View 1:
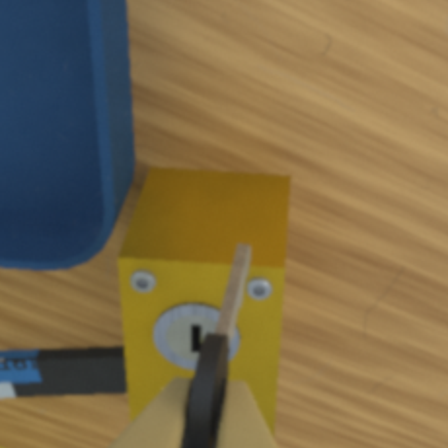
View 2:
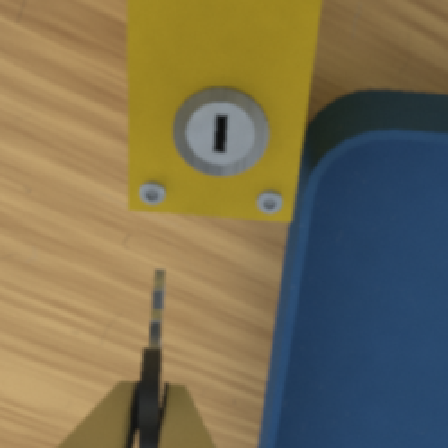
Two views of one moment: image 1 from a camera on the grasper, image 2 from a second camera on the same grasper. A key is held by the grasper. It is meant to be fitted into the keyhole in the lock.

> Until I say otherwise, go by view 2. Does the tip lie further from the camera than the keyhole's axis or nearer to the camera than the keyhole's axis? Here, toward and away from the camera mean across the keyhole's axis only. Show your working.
View 2: tip at (160, 273), keyhole at (220, 133)
View 1: tip at (245, 252), keyhole at (196, 338)
Let g be the gap along the axis, d the offset away from view 2's camera, and s the offset to the right in view 2
s ≈ -8.6 mm
In view 2 it looks 31.9 mm out along the axis: 0.43 g + 0.9 d + 0.06 s = 31.9
In view 1 it looks -18.8 mm out along the axis: 0.68 g - 0.74 d + 0.05 s = -18.8
Solving: g = 8.0 mm, d = 32.2 mm
So: Further

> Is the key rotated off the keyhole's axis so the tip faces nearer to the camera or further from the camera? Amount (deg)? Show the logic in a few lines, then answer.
If it were straight, the key would be seen about 37° from end-on
It's seen about 36° from end-on
Its tail end leans 37 - 36 = 1° nearer to the camera, so its tip points further from the camera
So: 1° further

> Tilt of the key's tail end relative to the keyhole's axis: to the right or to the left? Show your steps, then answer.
Tip at (160, 273)
30 mm back along its center line: (153, 367)
If it were straight, that would be at (142, 367)
The difference has a component of 10.0 px to the right
At about 5.33 px/mm, that's 10.0 / 5.33 = 1.9 mm
Its tail end leans asin(1.9 / 30) = 4° that way, so its tip points to the left
So: Right

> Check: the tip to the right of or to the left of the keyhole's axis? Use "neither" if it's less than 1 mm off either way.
Left
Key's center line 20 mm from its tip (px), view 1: (229, 316)
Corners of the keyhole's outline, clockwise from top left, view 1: (190, 324), (201, 324), (202, 352), (191, 351)
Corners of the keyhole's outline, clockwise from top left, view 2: (215, 114), (228, 115), (225, 152), (213, 152)
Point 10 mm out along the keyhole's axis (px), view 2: (218, 155)
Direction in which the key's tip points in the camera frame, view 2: [-0.03, -0.54, 0.84]
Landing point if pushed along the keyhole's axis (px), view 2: (163, 253)
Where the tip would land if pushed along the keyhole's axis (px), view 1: (248, 230)
